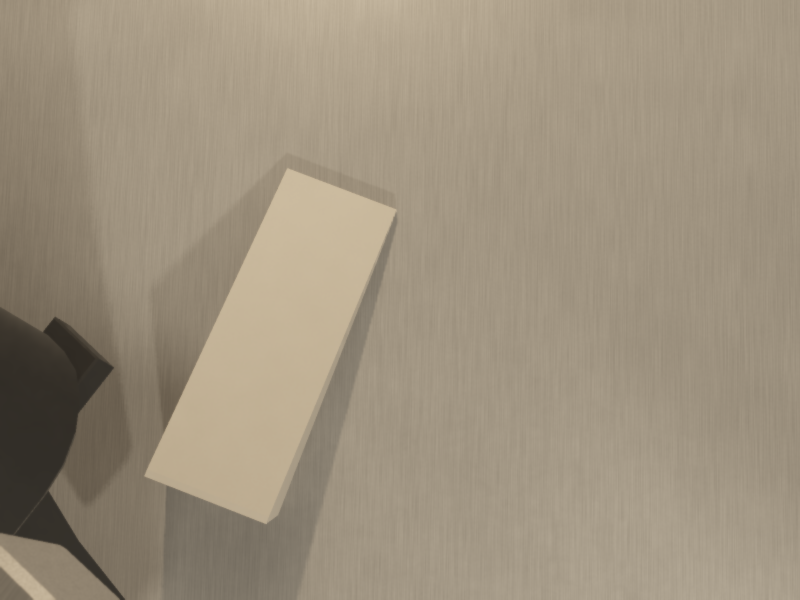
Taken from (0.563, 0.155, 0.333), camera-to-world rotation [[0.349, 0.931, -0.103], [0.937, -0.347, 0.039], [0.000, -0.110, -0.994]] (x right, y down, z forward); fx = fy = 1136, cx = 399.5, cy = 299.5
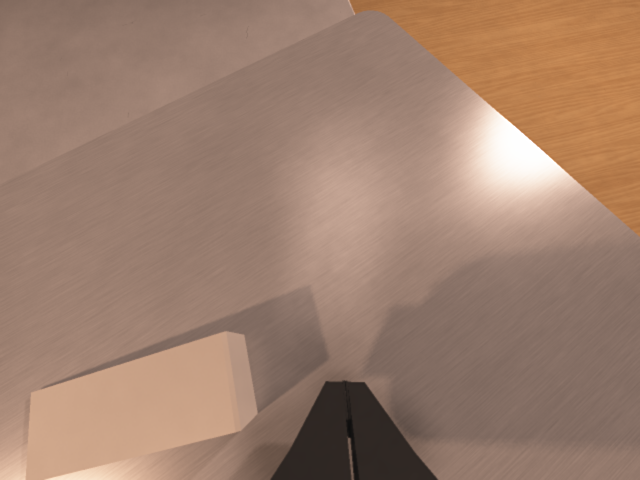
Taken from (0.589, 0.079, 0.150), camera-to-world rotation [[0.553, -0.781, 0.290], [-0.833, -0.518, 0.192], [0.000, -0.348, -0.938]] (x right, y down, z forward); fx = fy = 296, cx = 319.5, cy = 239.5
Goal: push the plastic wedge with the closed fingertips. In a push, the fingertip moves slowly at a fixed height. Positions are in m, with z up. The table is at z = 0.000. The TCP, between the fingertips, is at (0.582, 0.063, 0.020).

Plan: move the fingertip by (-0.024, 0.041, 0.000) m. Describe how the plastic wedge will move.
It slides along with almost no turn.

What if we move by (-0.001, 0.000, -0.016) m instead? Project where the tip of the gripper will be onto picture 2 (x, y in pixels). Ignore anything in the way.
(339, 387)
